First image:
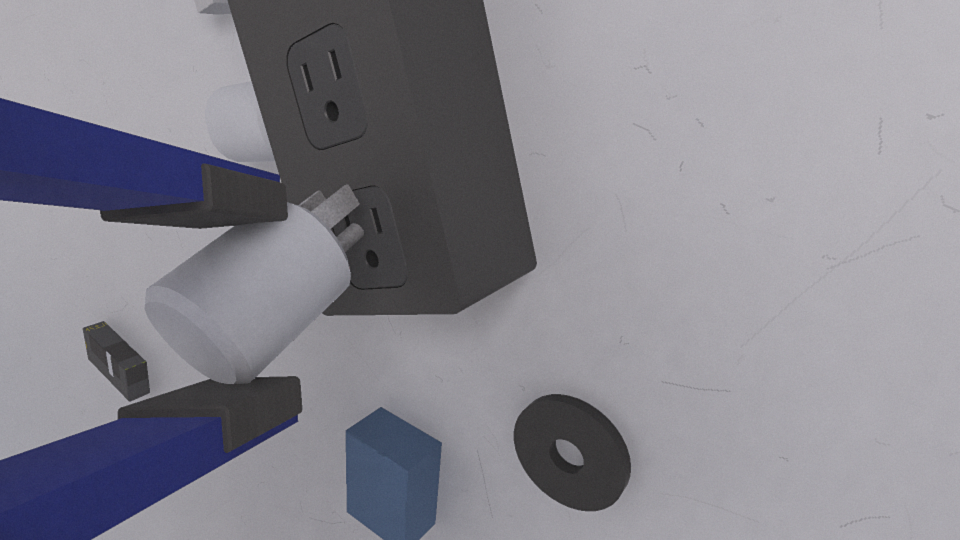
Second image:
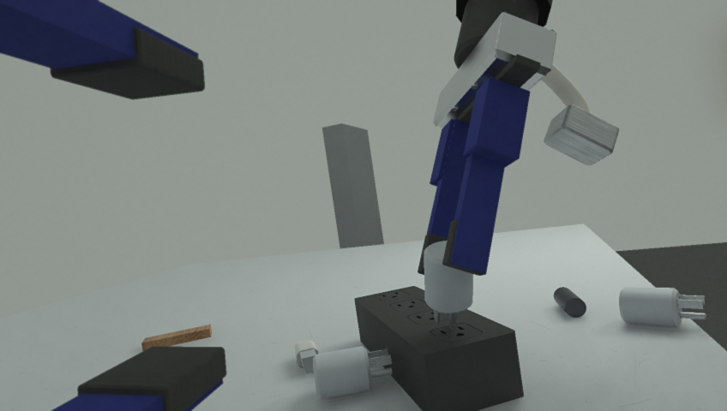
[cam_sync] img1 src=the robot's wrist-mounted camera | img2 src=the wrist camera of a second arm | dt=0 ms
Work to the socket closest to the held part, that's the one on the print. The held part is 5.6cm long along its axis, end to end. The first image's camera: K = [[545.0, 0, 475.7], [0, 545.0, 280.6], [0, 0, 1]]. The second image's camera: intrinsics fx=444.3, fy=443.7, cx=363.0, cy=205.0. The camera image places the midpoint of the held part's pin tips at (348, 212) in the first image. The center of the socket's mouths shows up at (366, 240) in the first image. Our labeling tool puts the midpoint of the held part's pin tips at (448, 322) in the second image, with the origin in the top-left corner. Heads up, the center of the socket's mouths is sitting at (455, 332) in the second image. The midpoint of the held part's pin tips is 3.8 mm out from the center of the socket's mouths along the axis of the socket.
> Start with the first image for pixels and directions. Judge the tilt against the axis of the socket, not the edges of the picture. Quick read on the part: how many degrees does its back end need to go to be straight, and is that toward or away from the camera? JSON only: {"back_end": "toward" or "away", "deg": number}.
{"back_end": "toward", "deg": 3}
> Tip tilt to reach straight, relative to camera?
3° away from the camera.
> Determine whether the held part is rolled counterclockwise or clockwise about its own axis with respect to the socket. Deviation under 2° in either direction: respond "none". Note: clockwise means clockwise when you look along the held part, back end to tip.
none
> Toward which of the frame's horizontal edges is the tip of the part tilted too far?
Toward the top edge
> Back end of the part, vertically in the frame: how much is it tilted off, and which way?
20°, down
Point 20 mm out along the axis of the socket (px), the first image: (311, 258)
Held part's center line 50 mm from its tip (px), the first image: (210, 327)
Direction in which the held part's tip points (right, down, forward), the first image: [0.49, -0.61, 0.62]
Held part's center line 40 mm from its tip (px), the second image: (448, 271)
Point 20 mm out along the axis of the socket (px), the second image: (451, 302)
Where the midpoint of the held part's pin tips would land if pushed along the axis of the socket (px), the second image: (449, 328)
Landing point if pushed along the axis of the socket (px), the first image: (358, 209)
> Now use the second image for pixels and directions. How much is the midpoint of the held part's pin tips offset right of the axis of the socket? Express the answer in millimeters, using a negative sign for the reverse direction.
-3.7
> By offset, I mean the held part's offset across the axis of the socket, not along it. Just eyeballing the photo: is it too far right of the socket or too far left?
It's too far left.
